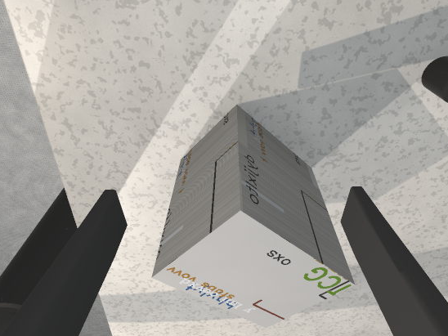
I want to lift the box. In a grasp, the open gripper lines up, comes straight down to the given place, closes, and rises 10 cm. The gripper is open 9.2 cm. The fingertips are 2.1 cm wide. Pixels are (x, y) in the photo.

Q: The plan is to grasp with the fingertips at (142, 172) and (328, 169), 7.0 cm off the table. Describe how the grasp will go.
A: It slips out as the fingers close.
